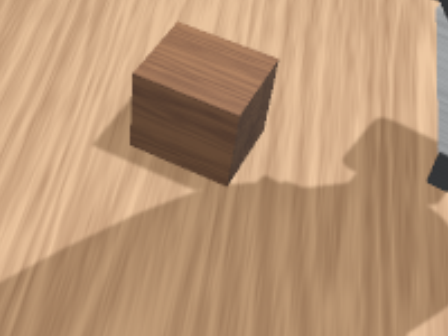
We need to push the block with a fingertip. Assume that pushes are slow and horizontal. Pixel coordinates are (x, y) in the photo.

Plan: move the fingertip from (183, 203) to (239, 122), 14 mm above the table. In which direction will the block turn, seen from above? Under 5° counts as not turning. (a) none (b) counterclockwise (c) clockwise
b
